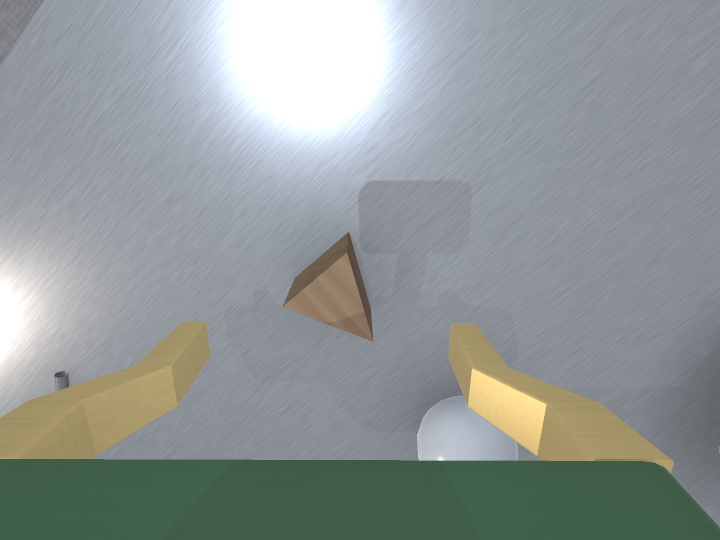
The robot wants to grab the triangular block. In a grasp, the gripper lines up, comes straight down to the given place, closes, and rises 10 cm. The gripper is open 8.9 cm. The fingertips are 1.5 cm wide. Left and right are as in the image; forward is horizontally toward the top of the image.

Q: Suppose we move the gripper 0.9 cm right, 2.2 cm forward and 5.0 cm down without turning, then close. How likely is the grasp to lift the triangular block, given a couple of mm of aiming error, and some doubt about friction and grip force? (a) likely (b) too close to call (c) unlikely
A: b

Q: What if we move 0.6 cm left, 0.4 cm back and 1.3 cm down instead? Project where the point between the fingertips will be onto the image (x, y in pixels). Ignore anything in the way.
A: [317, 335]

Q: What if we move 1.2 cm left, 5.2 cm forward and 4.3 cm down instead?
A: [305, 184]
